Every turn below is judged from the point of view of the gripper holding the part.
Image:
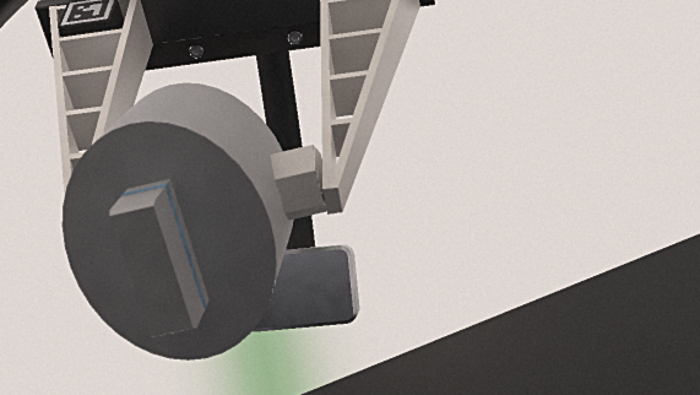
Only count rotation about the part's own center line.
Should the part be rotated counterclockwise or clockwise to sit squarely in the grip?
counterclockwise

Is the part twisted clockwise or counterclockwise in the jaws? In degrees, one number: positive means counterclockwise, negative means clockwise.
-6.4
